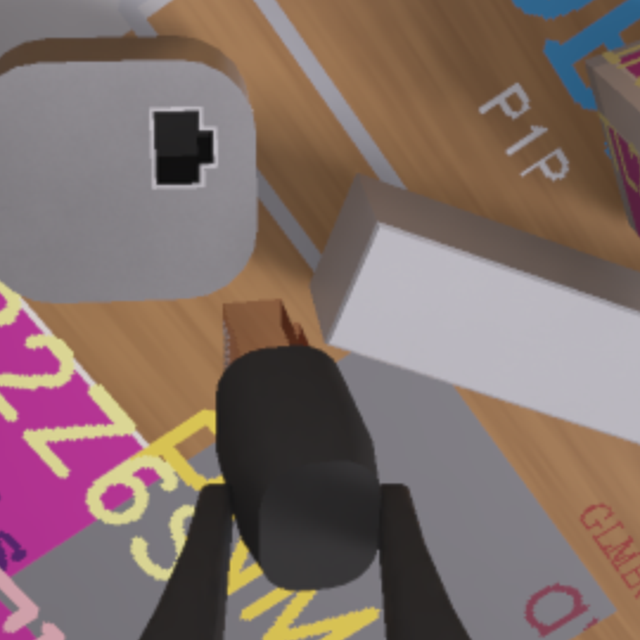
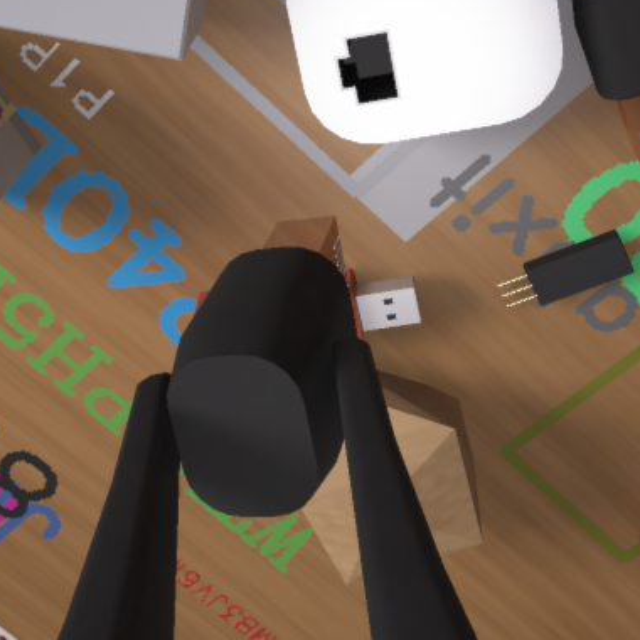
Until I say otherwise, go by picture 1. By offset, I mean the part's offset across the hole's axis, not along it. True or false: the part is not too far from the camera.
False
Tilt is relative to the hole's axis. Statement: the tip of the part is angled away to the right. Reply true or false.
false
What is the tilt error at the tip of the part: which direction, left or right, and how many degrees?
Left, 6°
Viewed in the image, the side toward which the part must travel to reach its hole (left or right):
Left
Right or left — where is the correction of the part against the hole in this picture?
Left
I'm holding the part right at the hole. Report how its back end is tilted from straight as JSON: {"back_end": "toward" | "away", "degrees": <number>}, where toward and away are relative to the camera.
{"back_end": "away", "degrees": 6}
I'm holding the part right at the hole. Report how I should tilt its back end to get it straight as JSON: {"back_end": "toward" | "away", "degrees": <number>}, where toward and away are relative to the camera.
{"back_end": "toward", "degrees": 6}
